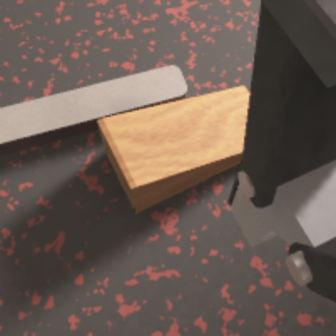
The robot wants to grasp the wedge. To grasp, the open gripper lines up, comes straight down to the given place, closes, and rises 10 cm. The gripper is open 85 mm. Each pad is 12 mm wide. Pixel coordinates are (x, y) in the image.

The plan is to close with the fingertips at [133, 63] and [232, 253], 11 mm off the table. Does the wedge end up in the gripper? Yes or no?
Yes
